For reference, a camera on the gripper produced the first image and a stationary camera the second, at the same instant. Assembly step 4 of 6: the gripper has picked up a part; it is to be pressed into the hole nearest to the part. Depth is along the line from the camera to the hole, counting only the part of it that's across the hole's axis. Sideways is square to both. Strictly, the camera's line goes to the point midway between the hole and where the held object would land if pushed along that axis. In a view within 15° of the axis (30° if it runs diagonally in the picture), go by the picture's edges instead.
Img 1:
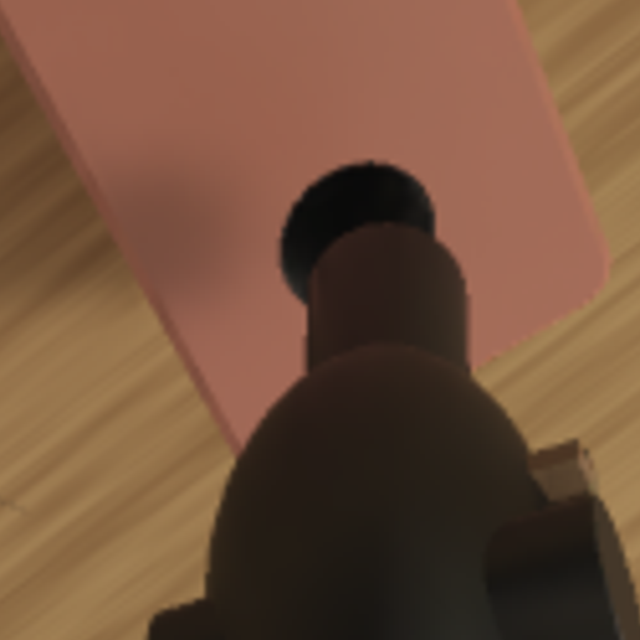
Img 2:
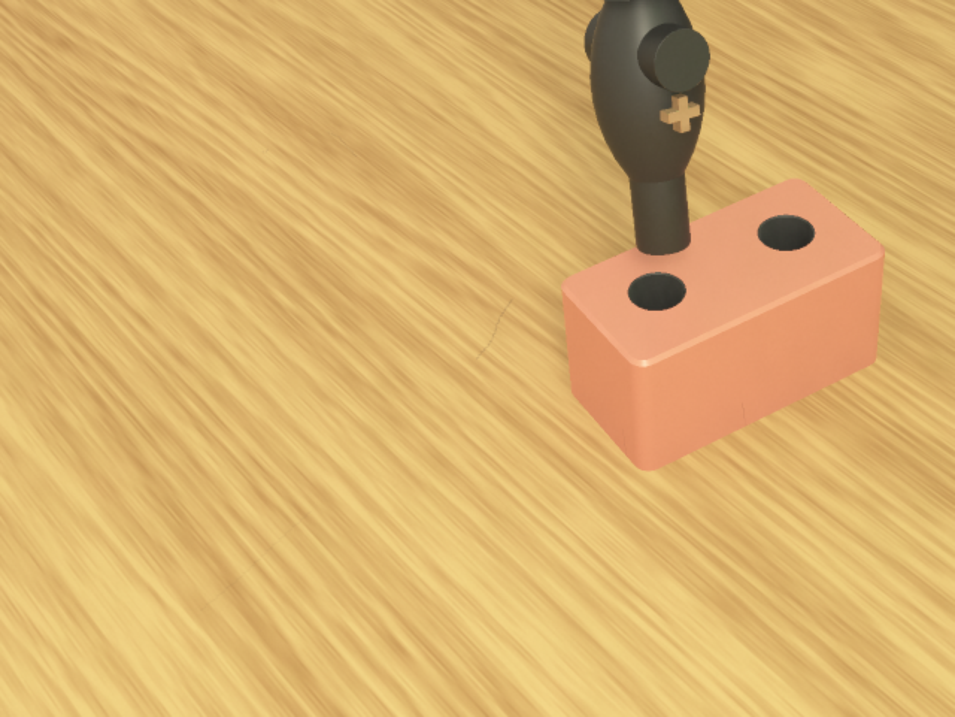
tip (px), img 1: (387, 293)
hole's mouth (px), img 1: (357, 241)
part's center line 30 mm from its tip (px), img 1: (386, 622)
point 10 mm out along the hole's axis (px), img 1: (412, 327)
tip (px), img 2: (663, 245)
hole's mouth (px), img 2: (656, 291)
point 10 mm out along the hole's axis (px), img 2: (654, 245)
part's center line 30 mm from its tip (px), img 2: (646, 68)
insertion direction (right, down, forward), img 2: [0.11, 0.72, 0.68]
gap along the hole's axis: 8.8 mm
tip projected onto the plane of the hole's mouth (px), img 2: (665, 285)
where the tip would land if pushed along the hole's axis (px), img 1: (340, 218)

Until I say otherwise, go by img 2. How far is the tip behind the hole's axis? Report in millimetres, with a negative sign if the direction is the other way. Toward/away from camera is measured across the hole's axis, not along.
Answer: 1.3

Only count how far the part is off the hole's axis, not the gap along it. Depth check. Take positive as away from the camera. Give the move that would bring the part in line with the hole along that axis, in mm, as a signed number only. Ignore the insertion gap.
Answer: -1.3

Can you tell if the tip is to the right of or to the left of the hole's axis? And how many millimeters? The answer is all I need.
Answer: right, 1.5 mm

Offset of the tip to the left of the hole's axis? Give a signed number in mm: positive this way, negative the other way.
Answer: -1.5

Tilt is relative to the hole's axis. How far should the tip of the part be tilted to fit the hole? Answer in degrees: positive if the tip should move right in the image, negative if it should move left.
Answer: -3°

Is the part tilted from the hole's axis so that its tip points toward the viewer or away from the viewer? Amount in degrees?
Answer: toward, 18 degrees
